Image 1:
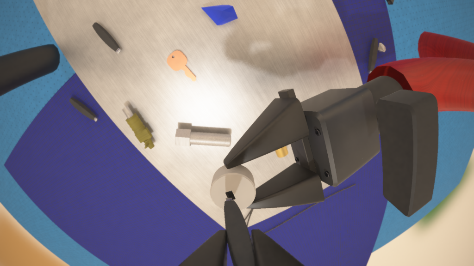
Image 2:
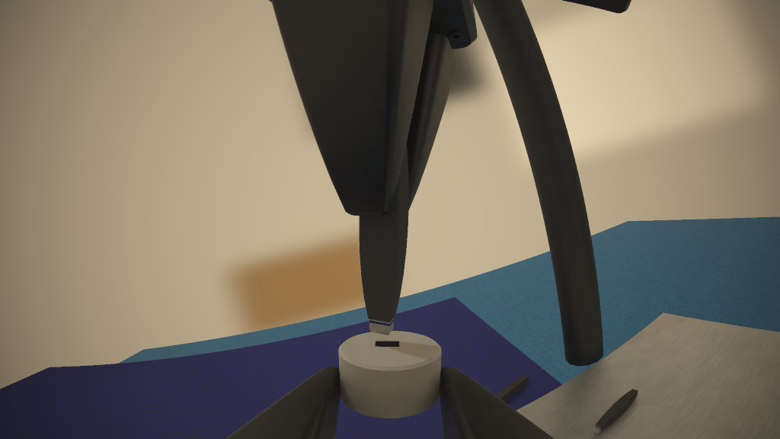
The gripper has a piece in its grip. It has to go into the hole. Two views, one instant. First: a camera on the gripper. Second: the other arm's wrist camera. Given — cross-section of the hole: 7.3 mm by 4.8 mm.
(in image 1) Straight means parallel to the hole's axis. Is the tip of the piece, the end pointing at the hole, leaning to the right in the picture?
No
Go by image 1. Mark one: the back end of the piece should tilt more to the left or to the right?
left
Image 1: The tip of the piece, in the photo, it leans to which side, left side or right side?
left
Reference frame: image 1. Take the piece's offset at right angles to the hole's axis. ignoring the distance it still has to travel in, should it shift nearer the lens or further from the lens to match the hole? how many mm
nearer the lens, 2 mm
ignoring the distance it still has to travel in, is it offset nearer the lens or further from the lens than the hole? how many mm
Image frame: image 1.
further from the lens, 2 mm
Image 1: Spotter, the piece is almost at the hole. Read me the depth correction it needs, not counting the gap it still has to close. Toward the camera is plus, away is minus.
+2 mm
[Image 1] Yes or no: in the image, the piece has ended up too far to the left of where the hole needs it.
Yes
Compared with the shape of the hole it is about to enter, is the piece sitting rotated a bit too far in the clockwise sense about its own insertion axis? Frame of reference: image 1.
Yes
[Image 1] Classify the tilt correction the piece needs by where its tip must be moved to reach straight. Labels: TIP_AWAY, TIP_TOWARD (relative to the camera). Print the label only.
TIP_TOWARD
